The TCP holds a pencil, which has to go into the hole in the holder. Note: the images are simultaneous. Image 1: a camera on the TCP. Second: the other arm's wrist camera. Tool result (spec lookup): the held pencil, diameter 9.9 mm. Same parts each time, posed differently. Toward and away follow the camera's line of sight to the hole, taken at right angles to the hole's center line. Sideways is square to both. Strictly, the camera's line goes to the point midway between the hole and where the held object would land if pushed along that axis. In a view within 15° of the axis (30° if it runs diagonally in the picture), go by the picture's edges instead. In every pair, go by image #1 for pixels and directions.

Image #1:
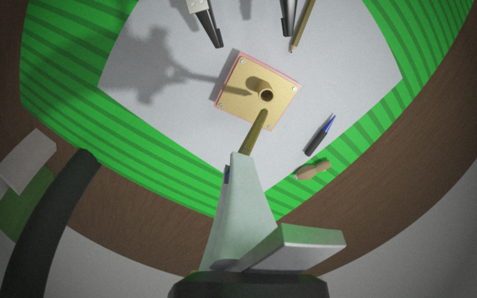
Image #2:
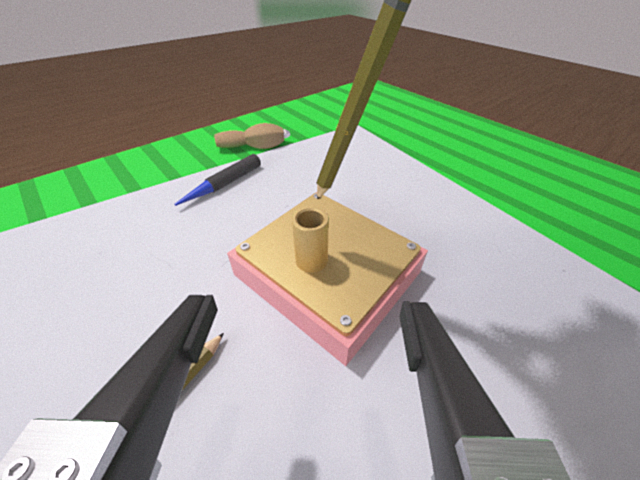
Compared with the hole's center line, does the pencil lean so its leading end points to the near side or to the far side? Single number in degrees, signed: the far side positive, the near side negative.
8

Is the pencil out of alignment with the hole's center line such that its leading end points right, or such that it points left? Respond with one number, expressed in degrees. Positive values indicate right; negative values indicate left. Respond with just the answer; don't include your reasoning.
16

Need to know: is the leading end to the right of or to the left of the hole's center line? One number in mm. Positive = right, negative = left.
-5.8

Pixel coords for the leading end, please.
[266, 108]

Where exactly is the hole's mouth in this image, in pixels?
[266, 96]

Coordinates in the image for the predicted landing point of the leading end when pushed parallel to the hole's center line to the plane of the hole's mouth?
[266, 108]

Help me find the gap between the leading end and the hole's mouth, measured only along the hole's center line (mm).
0.8 mm

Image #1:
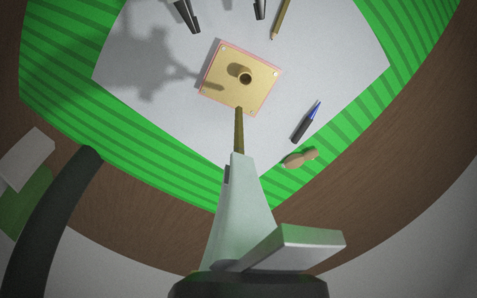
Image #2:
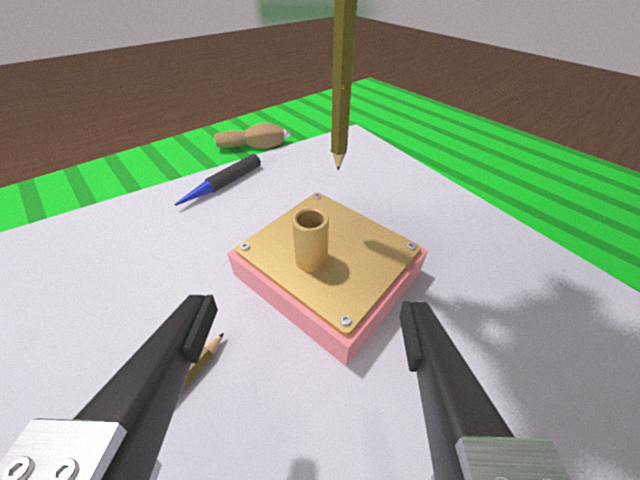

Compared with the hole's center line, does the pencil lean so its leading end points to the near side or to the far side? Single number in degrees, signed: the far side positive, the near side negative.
0

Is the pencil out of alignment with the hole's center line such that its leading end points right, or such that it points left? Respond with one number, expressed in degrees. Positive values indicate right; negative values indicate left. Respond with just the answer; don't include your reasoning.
0

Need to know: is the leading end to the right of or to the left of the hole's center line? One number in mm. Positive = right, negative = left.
-9.9

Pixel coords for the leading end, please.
[238, 105]

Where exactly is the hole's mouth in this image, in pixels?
[245, 79]

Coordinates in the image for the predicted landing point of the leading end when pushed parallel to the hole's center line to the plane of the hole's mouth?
[238, 102]

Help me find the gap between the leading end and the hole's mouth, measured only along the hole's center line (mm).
12.3 mm

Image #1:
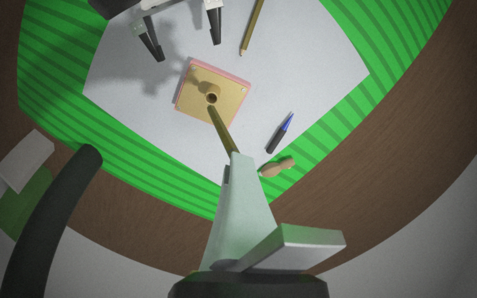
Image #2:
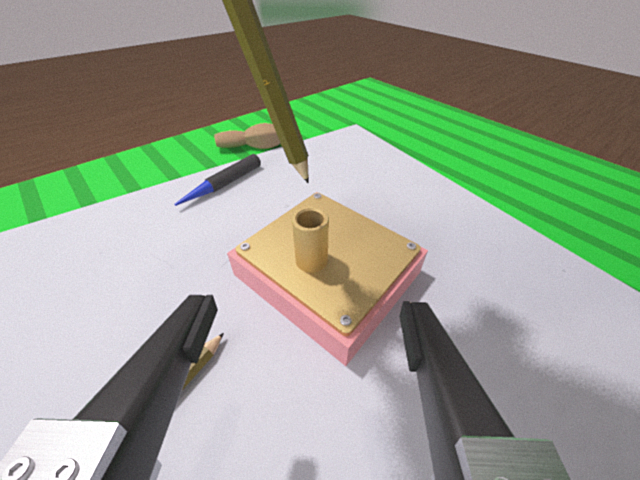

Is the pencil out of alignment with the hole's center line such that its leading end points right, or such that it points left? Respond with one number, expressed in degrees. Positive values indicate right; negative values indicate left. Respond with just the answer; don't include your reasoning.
-19

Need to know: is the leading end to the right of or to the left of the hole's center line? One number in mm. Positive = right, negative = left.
-0.6

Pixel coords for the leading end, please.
[208, 104]

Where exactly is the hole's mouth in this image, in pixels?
[211, 98]

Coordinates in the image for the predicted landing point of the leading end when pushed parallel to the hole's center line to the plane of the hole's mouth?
[211, 97]

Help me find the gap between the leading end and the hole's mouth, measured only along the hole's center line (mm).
23.7 mm

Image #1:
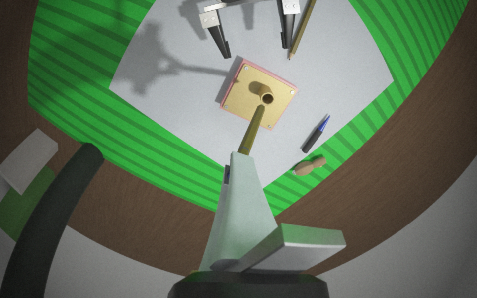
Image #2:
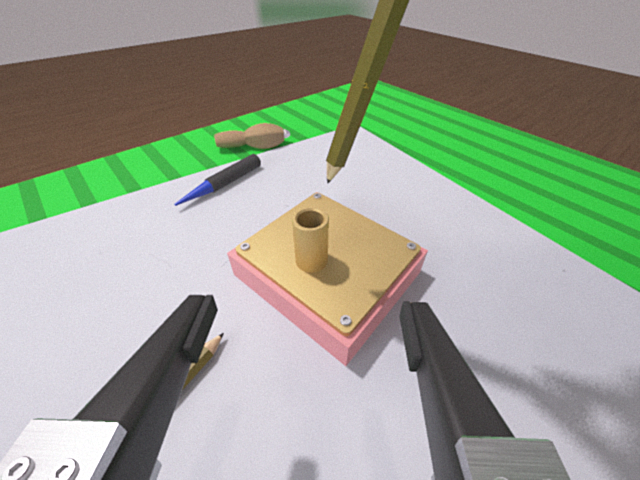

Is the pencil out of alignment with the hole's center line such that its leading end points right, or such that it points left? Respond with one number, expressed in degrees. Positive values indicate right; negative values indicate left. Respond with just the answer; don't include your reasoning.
15

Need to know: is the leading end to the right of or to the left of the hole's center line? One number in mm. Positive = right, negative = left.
-8.1

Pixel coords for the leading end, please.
[262, 104]

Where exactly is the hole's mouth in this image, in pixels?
[267, 99]

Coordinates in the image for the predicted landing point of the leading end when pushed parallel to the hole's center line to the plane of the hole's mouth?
[260, 96]

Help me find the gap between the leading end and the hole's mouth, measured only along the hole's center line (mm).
26.7 mm
